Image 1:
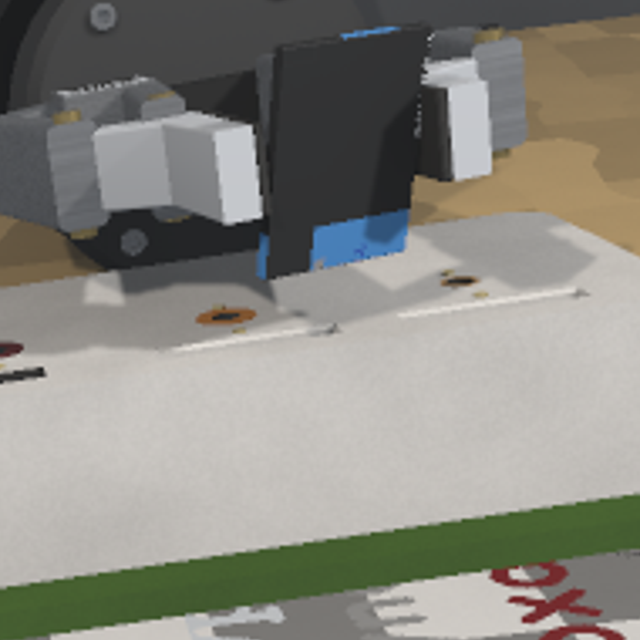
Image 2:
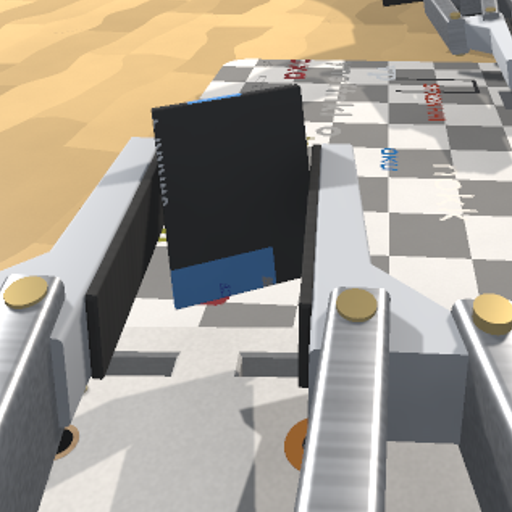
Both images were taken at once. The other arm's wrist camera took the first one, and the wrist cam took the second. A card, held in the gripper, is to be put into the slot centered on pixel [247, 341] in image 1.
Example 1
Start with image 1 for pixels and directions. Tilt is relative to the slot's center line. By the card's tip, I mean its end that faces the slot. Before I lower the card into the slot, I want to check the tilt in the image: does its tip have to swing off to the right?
Yes
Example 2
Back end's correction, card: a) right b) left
b
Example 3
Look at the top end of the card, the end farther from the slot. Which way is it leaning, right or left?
Right
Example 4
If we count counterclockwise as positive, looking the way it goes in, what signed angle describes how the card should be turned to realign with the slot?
-20°
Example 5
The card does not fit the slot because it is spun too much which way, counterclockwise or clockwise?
counterclockwise
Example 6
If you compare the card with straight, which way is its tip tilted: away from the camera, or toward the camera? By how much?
Away from the camera, 7 degrees
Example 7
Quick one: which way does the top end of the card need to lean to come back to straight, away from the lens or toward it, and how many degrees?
Away from the lens, 7°
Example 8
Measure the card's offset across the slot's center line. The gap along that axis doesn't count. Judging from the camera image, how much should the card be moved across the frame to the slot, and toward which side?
12 mm toward the left
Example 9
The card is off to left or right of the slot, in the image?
Right
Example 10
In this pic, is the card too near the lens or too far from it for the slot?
Too near
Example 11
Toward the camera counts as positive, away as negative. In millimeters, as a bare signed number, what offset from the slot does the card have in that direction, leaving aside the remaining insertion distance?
1
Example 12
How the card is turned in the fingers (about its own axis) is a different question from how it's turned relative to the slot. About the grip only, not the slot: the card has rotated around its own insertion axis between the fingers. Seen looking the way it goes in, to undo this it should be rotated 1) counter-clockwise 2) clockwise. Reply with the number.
2
